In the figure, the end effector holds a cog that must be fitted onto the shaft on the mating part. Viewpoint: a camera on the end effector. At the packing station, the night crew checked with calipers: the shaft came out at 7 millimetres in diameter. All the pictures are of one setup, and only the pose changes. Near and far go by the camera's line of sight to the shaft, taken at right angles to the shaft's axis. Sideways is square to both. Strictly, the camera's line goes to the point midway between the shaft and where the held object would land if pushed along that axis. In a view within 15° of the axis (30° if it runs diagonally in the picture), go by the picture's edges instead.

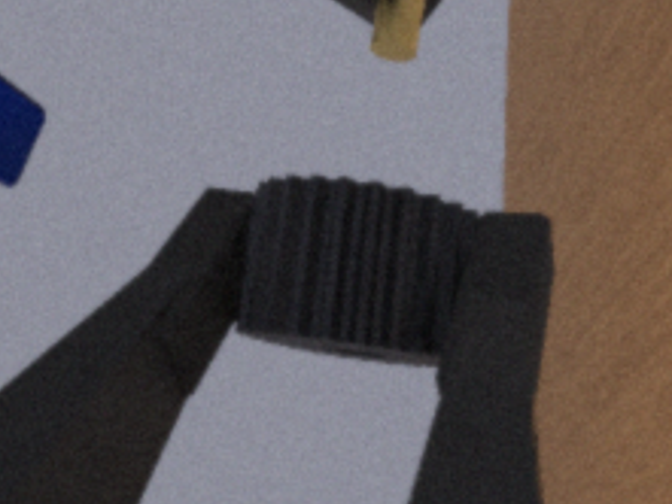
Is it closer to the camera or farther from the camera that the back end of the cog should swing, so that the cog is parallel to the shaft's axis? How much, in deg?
0°
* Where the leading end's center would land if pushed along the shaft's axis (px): [393, 51]

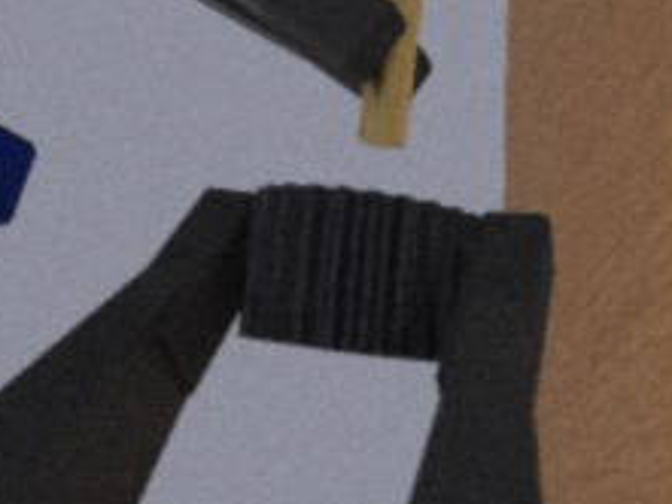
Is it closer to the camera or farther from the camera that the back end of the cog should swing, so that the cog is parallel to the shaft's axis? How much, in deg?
0°
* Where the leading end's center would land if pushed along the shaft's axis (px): [378, 140]

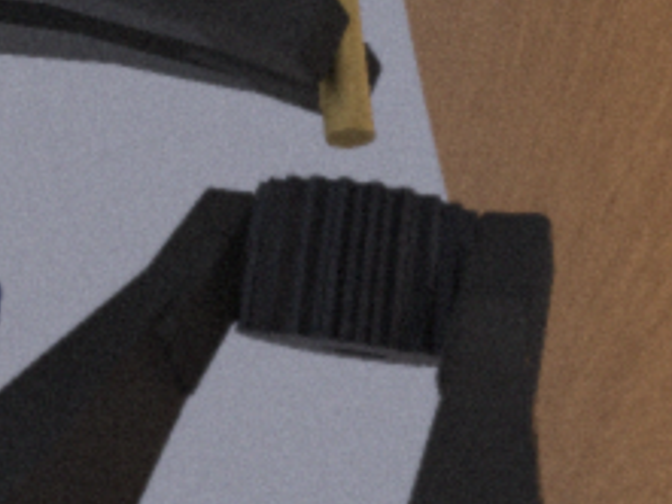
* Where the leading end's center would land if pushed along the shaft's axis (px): [362, 149]

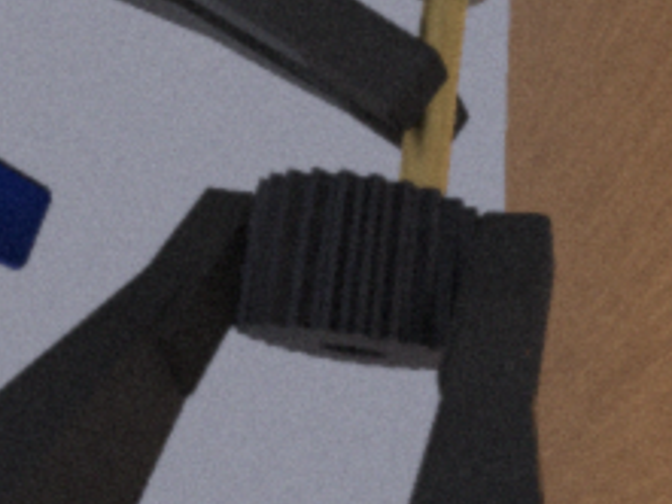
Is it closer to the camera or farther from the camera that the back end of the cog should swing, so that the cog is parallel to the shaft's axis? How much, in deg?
Farther, 3°
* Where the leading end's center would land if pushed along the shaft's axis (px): [374, 181]

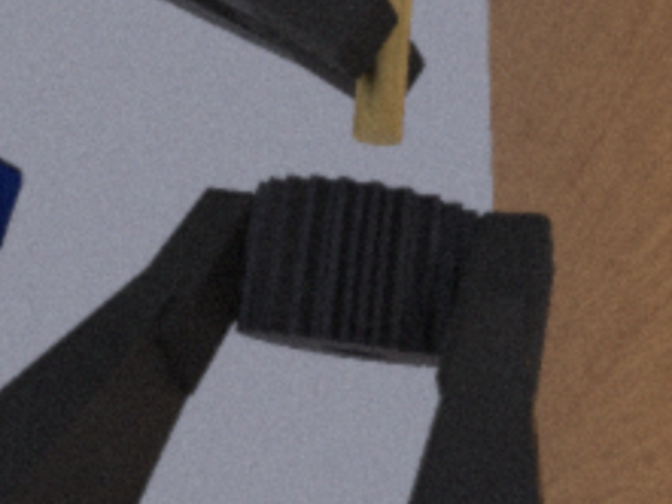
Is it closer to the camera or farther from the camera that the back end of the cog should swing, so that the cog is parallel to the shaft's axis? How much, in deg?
Farther, 1°
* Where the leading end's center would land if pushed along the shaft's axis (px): [375, 143]

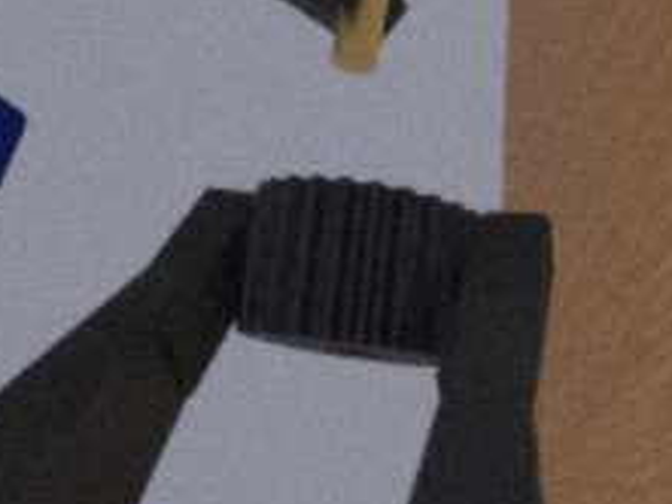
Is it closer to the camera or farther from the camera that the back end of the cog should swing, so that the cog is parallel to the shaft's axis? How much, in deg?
0°
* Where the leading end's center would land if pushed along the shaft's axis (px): [390, 67]

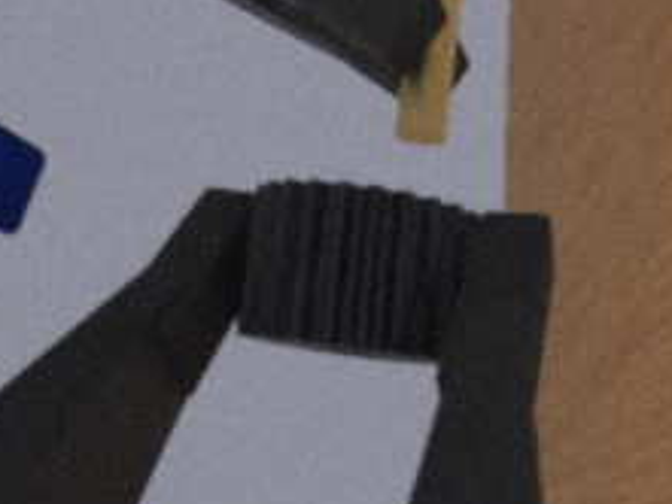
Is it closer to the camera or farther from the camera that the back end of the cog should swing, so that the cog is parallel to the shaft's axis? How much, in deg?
0°
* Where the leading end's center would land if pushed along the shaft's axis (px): [378, 142]

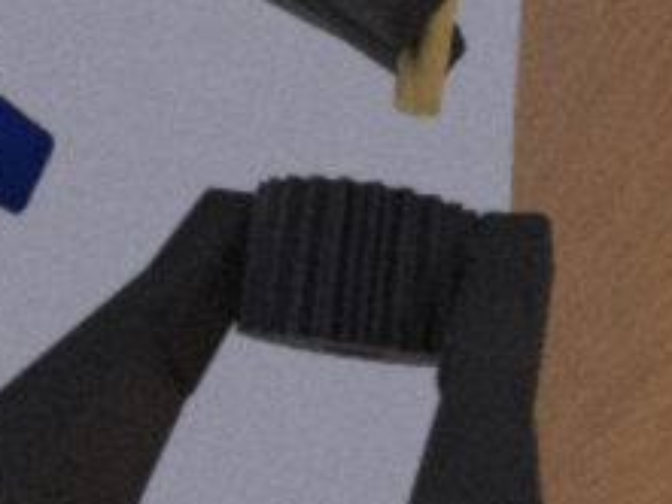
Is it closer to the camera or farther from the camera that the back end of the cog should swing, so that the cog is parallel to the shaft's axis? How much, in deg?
Closer, 1°
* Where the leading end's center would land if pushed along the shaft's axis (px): [388, 103]
